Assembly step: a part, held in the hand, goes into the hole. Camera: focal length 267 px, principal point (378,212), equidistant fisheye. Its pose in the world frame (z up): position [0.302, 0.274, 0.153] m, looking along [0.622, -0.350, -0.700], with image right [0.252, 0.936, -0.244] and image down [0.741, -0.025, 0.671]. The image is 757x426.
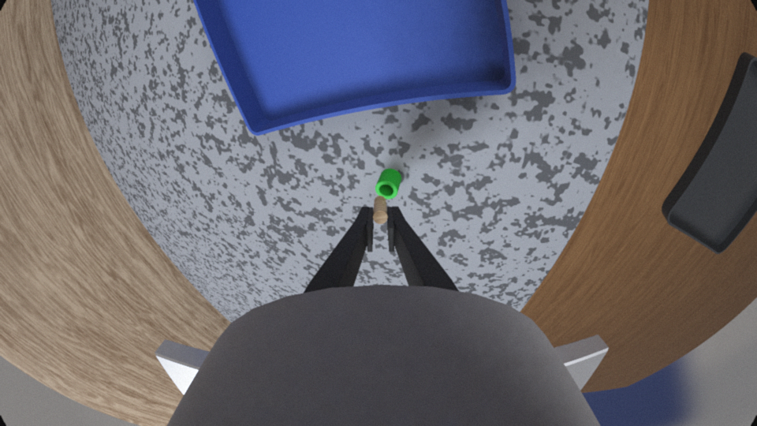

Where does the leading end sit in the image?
(380,201)

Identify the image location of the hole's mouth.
(386,190)

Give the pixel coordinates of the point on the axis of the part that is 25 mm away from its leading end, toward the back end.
(380,214)

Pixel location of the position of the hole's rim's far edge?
(384,195)

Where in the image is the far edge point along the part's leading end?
(378,206)

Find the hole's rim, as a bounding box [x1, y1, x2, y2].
[379, 184, 393, 196]

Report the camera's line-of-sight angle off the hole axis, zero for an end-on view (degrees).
40.5°

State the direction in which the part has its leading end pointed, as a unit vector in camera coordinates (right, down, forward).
[0.00, -0.33, 0.94]

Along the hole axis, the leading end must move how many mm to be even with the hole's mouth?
11 mm

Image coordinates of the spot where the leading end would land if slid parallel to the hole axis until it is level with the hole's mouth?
(384,190)

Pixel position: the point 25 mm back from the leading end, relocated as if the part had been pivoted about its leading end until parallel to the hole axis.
(369,228)

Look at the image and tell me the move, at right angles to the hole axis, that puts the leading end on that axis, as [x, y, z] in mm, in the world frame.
[0.0, 1.5, 0.0]

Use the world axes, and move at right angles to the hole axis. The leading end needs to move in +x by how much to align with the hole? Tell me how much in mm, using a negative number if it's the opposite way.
0

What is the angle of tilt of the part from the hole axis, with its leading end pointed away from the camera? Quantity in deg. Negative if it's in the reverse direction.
27.5

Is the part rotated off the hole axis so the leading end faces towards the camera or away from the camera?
away

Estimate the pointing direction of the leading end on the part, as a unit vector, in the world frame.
[0.35, -0.32, -0.88]

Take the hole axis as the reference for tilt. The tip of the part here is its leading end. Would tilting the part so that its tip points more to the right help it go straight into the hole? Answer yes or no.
yes

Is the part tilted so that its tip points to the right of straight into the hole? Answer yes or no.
no
